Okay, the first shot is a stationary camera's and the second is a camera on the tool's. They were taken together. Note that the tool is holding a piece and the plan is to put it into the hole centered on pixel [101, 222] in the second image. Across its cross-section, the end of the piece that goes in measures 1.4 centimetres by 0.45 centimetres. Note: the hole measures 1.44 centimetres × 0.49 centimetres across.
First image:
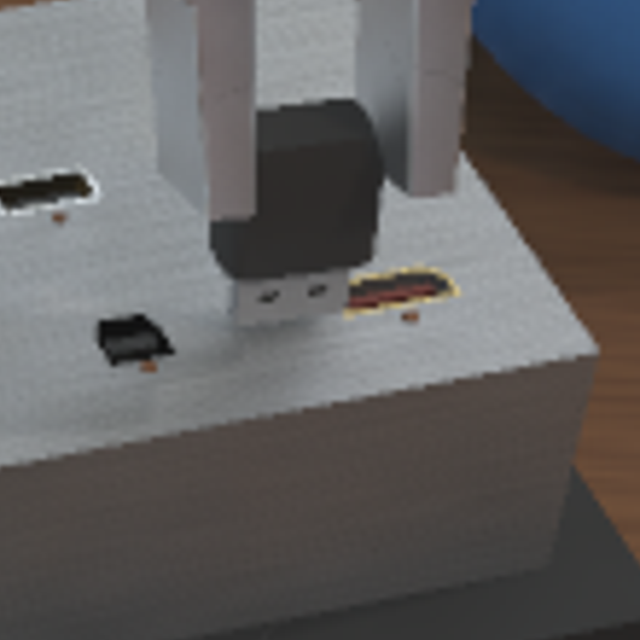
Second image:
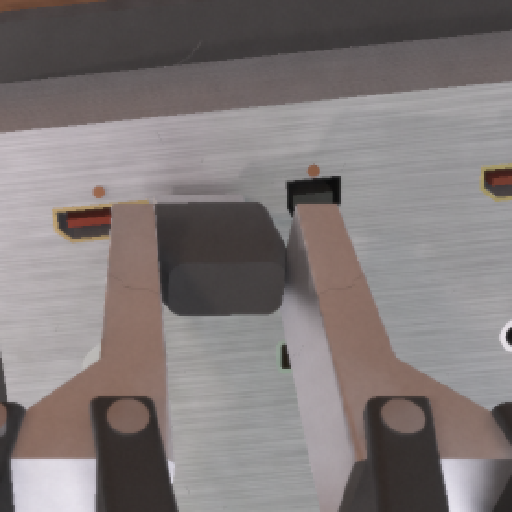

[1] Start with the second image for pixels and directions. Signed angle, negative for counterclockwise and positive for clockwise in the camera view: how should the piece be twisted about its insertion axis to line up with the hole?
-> -6°
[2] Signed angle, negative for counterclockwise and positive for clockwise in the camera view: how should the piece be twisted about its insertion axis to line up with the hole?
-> -6°
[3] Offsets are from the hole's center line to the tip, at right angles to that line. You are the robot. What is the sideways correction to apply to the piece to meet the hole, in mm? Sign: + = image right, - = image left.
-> -15.5 mm
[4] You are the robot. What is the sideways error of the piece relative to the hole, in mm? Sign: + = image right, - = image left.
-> +15.5 mm
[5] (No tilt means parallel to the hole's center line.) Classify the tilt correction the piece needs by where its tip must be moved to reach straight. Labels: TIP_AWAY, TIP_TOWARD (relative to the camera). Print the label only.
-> TIP_AWAY
